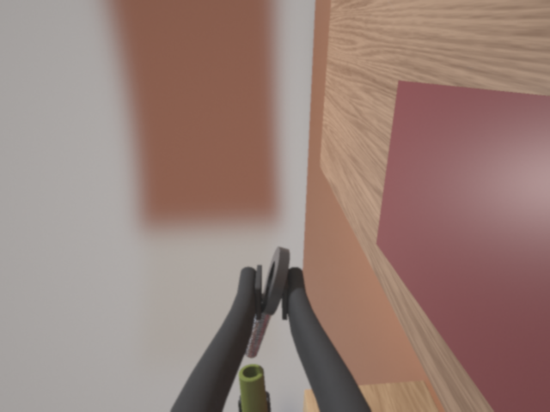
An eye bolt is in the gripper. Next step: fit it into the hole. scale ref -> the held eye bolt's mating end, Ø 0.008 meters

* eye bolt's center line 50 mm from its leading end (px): (278, 269)
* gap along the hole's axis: 8.6 mm
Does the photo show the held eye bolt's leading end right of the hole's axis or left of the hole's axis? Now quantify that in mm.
right, 0.4 mm
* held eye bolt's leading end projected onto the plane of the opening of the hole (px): (251, 367)
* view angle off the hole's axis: 54°
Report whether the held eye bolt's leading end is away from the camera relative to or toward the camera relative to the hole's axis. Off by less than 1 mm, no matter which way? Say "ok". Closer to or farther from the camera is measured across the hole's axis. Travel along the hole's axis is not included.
away
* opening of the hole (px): (251, 371)
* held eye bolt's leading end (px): (250, 352)
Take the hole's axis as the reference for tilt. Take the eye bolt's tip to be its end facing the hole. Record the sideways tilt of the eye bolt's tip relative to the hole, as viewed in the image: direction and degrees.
Left, 19°
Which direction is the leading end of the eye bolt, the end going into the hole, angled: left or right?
left
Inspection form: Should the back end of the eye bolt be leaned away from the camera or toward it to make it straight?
The back end should be leaned 15° away from the camera.
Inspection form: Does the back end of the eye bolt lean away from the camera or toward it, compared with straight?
The back end leans 15° toward the camera.
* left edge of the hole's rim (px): (242, 373)
